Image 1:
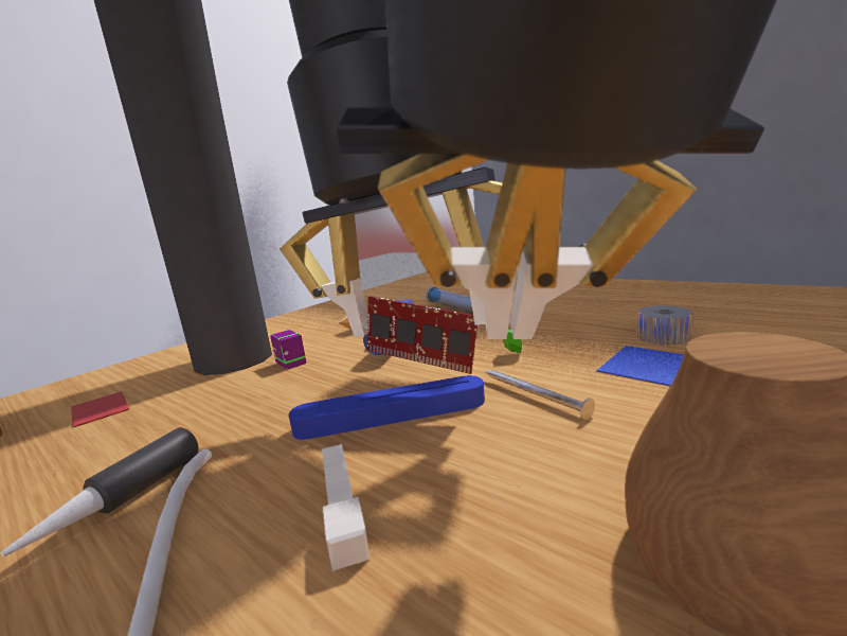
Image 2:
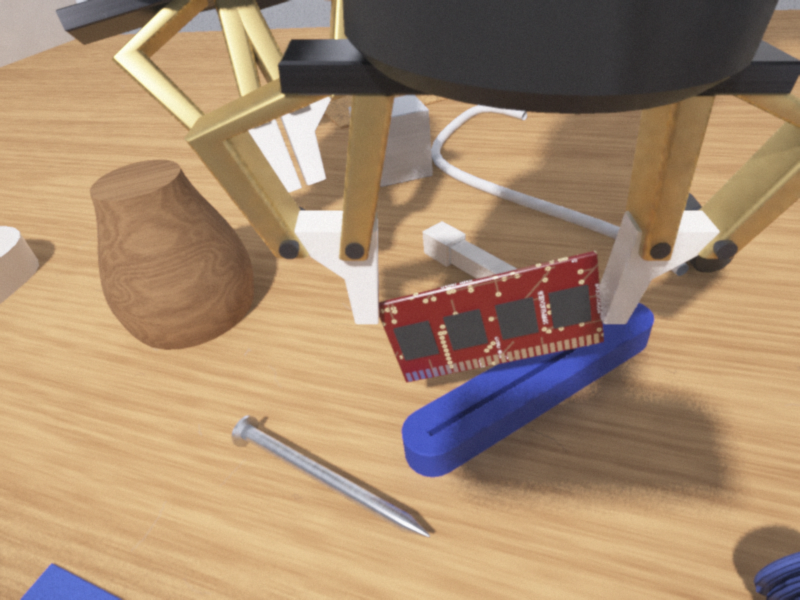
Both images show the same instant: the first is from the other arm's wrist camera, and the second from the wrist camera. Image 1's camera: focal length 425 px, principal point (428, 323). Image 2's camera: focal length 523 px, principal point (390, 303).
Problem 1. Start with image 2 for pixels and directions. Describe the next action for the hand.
Tilt the grasped PCB's tail end 11° right, pivoting on its bottom. Roll it 31° counterclockwise, as seen from its tail end. Shift the grasped PCB 1.6 mm right and 3.2 mm away from the camera. Then slide it straight in.
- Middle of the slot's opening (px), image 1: (415, 390)
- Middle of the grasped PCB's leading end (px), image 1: (417, 361)
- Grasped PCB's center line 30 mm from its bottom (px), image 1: (421, 306)
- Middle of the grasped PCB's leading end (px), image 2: (501, 361)
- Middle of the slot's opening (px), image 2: (505, 387)
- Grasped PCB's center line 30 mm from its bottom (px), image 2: (481, 280)
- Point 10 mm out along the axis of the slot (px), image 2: (506, 366)
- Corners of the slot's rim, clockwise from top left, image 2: (428, 429), (569, 347), (574, 350), (432, 434)
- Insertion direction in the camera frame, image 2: [0.11, 0.76, 0.64]
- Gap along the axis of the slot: 15.1 mm
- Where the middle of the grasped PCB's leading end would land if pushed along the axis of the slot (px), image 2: (499, 395)
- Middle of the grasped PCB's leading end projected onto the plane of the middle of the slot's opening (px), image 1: (420, 388)
